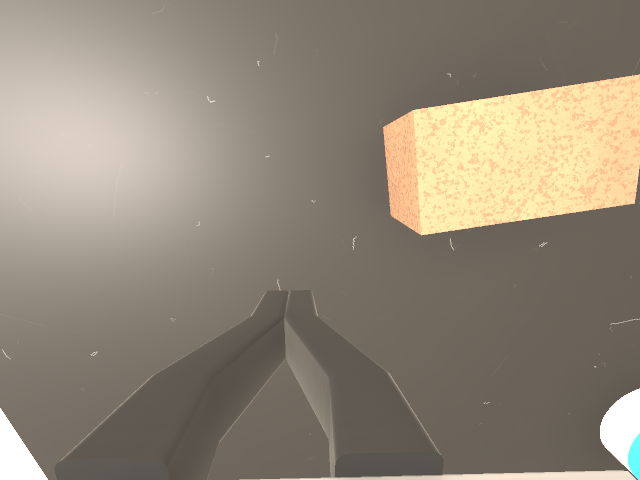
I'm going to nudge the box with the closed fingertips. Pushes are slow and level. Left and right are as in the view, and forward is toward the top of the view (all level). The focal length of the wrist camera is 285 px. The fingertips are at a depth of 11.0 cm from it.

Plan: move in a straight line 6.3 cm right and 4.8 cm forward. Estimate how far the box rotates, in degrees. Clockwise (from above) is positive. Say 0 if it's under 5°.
0
